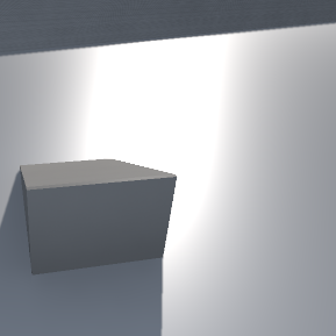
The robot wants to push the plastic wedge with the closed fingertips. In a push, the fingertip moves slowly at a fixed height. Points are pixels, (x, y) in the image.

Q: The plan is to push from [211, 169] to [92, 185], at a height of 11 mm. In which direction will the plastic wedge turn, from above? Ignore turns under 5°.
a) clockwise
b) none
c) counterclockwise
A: c
